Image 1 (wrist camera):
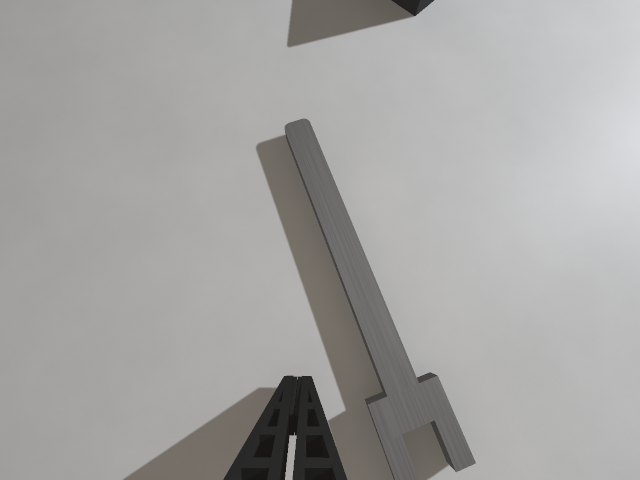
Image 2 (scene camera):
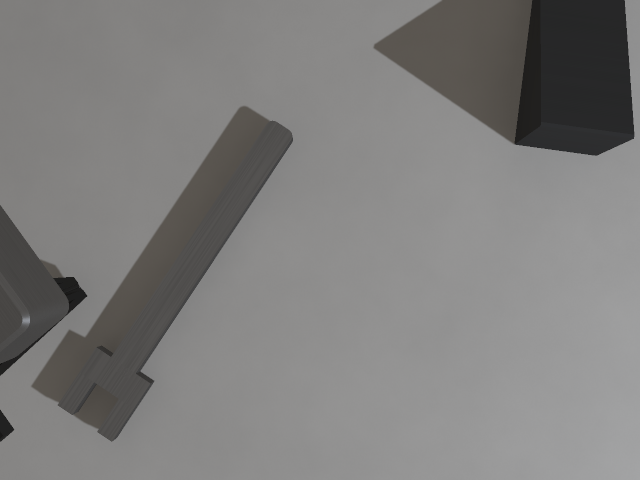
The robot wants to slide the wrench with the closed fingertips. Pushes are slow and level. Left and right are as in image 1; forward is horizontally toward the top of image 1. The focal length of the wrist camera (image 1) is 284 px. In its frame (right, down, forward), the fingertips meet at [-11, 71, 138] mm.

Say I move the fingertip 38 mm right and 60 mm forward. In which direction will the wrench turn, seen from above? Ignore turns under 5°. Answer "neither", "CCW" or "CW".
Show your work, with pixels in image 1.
The push goes from [298, 385] to [369, 263].
In image 1, it goes mostly up.
The center of mass is at [360, 287].
The push's line passes through the center of mass.
Pushing up, through the center of mass, slides it with almost no turn.
Answer: neither
